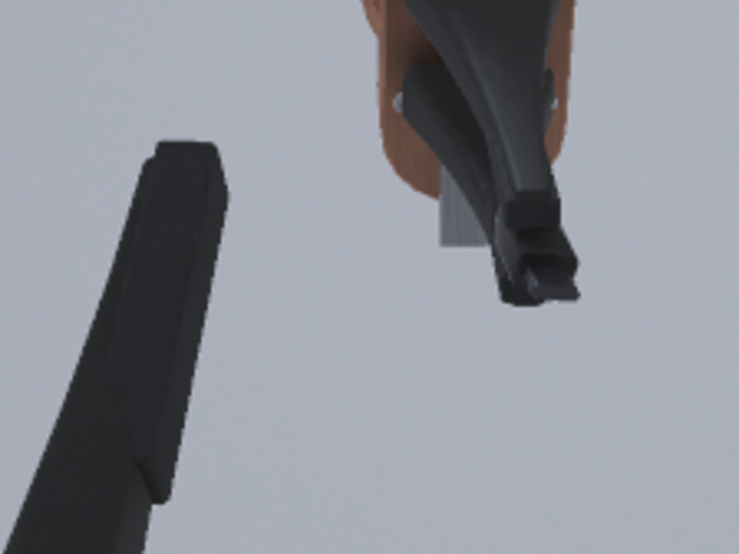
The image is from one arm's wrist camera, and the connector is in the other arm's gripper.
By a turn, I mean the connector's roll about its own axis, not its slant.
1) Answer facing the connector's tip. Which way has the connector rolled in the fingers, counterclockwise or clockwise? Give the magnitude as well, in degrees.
13 degrees clockwise
